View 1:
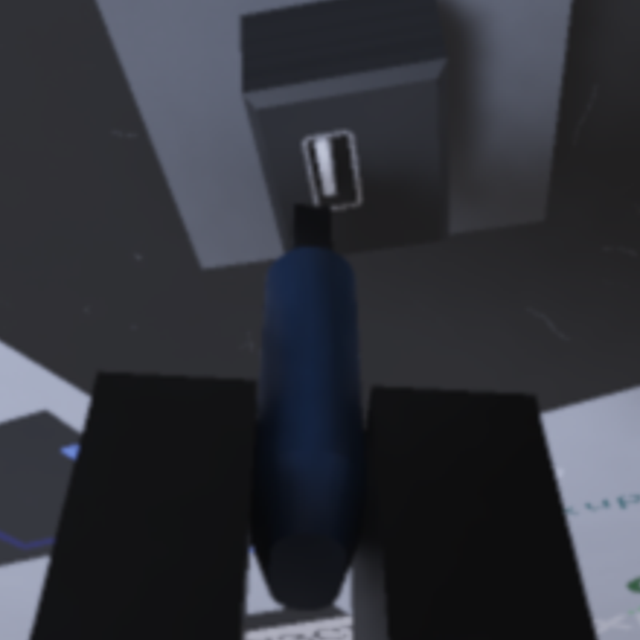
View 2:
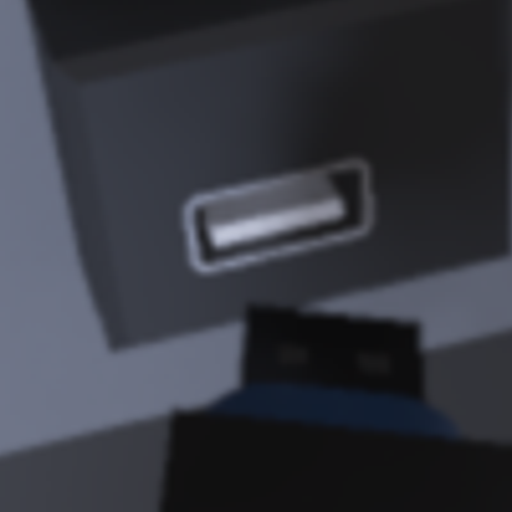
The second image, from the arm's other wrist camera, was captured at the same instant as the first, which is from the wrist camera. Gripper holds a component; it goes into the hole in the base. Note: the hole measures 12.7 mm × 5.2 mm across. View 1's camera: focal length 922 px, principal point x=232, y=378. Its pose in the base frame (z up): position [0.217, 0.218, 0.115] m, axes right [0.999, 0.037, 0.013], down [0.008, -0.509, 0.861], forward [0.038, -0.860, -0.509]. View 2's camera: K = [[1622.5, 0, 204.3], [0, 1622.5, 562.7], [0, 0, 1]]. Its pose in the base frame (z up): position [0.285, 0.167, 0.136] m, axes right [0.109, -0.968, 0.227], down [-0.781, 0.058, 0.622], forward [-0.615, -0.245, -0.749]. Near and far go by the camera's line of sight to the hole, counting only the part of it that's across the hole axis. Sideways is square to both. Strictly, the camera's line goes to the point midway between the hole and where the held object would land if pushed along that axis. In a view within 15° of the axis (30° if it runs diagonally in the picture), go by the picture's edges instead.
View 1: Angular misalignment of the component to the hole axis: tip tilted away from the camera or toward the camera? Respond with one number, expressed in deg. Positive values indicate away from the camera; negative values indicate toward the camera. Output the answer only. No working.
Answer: 17
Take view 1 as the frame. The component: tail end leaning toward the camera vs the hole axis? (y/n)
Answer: yes
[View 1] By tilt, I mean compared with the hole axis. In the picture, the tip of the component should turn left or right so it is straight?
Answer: left
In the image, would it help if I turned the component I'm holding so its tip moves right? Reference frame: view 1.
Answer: No
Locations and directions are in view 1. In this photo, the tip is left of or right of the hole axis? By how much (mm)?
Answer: 3.7 mm left
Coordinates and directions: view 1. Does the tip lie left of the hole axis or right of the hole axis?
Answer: left
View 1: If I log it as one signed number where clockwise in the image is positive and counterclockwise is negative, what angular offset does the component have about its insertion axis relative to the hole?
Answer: 12°
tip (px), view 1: x=308, y=246
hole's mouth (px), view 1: x=333, y=172
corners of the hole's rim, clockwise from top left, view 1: x=305, y=139, x=349, y=132, x=358, y=203, x=319, y=208
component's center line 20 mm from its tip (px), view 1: x=307, y=356
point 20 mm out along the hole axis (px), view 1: x=345, y=303
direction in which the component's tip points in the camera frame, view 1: [0.06, -0.68, 0.73]
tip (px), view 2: x=329, y=337
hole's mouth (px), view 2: x=280, y=216
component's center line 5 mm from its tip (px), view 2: x=329, y=380
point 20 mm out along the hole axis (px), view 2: x=363, y=363
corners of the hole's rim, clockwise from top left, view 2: x=189, y=204, x=362, y=163, x=366, y=228, x=199, y=268
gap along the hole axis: 10.9 mm
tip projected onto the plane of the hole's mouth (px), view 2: x=287, y=260
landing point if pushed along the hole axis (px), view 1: x=304, y=178
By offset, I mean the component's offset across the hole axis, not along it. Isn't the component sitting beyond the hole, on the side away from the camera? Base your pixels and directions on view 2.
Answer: Yes
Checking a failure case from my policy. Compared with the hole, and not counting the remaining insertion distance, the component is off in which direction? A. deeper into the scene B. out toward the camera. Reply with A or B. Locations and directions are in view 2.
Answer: A
